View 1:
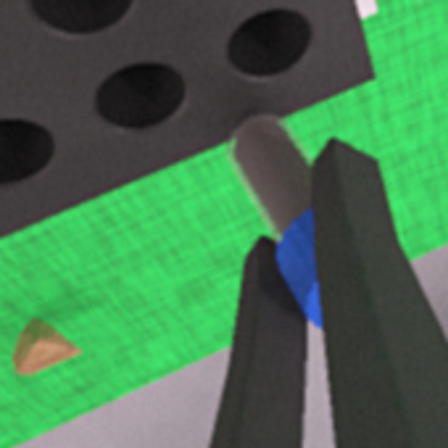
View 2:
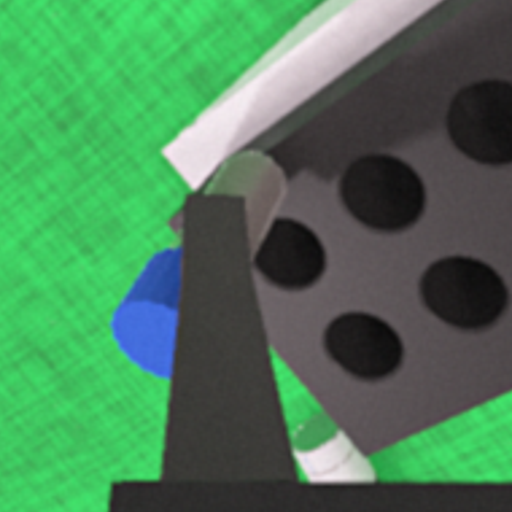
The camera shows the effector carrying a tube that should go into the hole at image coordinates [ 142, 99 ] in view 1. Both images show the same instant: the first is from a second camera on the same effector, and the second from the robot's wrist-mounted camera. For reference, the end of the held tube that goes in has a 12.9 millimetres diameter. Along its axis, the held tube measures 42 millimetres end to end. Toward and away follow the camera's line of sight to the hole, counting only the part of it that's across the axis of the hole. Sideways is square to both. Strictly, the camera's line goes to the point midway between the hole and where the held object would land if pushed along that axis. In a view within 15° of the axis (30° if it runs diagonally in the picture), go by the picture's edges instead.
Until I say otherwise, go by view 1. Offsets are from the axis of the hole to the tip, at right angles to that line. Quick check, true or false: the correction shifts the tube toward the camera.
True
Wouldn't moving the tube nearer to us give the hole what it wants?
Yes
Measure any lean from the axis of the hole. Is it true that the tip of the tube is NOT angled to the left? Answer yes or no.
no
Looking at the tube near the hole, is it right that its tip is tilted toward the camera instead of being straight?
No
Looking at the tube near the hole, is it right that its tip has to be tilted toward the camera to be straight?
Yes
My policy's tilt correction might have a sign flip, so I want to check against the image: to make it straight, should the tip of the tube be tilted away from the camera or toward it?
The tip should be tilted toward the camera.
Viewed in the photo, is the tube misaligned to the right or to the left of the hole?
Right
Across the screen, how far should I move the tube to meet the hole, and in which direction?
17 mm to the left
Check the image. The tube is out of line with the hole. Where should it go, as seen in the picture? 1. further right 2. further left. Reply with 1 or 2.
2
